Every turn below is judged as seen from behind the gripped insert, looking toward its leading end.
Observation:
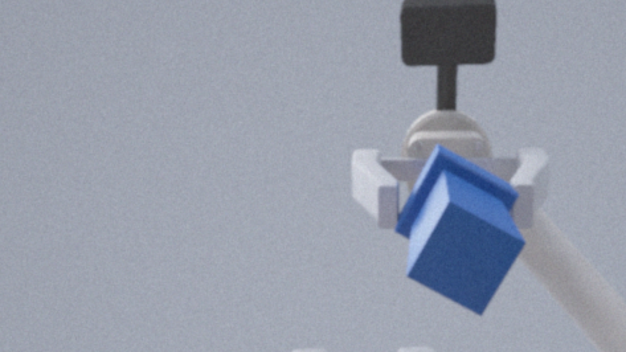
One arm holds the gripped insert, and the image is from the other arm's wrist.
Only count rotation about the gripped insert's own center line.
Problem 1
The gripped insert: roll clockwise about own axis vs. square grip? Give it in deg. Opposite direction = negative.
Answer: -29
